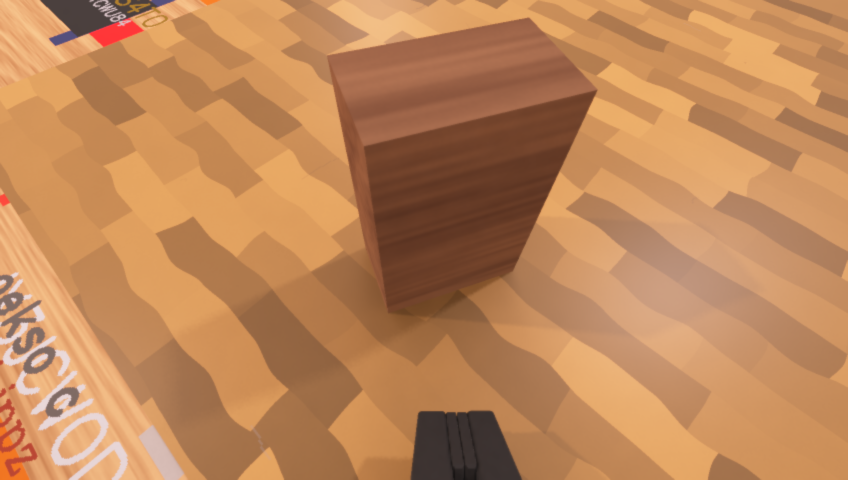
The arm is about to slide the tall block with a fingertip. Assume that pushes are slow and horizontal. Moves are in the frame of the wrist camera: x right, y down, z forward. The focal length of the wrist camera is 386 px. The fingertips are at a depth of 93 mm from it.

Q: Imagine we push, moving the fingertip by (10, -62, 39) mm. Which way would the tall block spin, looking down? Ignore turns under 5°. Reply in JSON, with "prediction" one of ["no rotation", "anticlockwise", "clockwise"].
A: {"prediction": "anticlockwise"}

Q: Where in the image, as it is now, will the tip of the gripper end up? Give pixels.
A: (475, 205)
